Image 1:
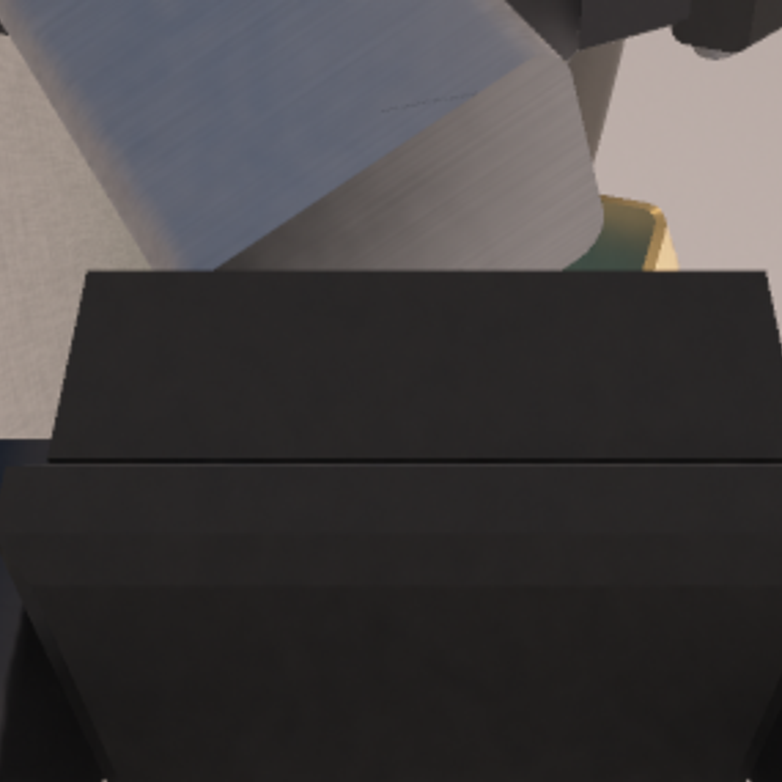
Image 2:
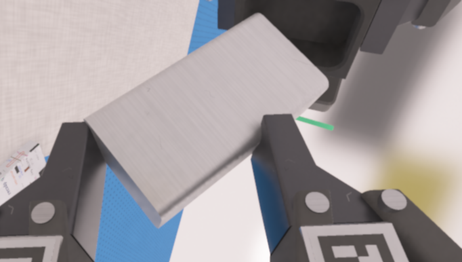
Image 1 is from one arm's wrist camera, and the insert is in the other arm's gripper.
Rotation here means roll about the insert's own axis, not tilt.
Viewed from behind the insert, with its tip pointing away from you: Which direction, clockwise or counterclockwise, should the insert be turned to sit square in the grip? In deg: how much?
counterclockwise, 12°
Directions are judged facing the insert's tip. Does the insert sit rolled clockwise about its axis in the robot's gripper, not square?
no
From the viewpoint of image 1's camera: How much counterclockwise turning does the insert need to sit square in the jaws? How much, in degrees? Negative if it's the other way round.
-12
